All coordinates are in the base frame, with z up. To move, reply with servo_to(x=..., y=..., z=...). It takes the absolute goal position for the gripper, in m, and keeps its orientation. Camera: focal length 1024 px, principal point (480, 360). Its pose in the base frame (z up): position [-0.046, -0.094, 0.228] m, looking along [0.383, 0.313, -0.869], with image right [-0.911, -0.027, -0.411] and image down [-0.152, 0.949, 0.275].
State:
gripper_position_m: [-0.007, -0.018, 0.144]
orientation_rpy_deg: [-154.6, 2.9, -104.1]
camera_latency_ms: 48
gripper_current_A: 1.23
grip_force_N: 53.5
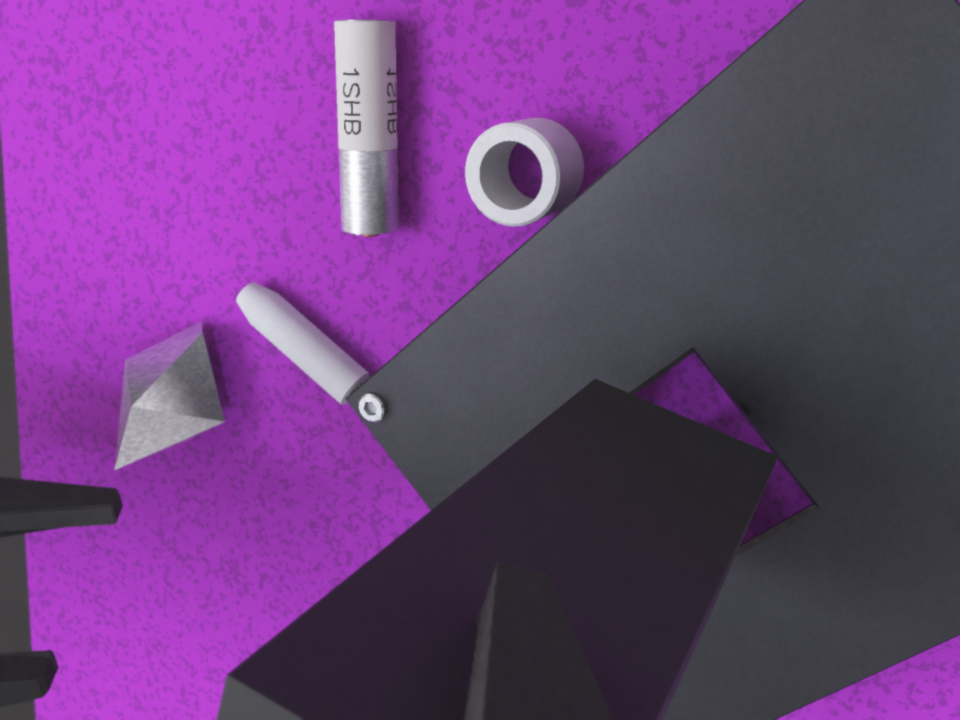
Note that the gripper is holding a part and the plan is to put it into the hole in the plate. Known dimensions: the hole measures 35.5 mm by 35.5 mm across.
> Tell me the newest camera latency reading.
48 ms

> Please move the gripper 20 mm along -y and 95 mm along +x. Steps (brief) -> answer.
Now at [-0.007, -0.018, 0.144]
Move by [0.095, -0.020, 0.000]
x: -0.007 + 0.095 = 0.088
y: -0.018 - 0.020 = -0.038
z: 0.144 + 0.000 = 0.144
Final answer: servo_to(x=0.088, y=-0.038, z=0.144)

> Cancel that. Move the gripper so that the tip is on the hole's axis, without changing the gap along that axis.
servo_to(x=-0.008, y=-0.015, z=0.144)
